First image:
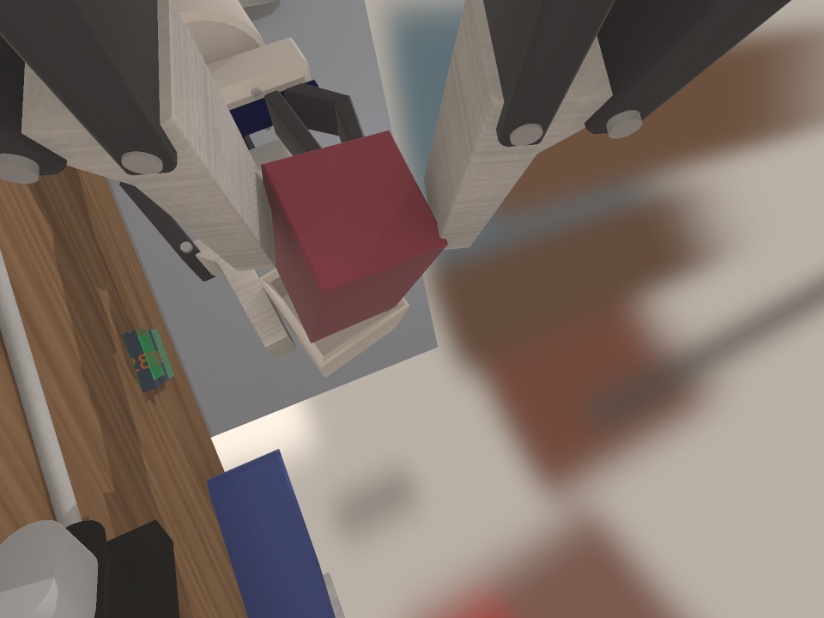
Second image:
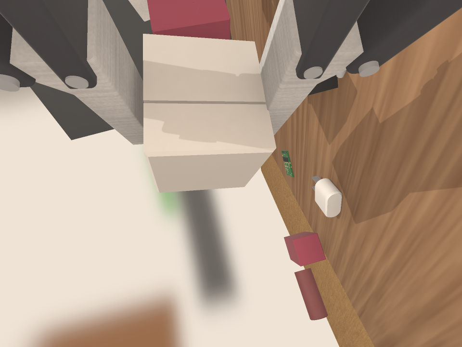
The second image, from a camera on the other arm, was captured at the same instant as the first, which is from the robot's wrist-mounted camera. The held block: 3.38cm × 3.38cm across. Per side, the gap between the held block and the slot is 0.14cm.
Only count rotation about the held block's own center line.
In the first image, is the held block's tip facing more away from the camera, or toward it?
Away
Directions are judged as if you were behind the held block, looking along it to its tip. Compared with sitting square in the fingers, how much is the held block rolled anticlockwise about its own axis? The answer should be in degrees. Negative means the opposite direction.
19
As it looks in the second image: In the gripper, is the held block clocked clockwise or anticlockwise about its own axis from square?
Clockwise
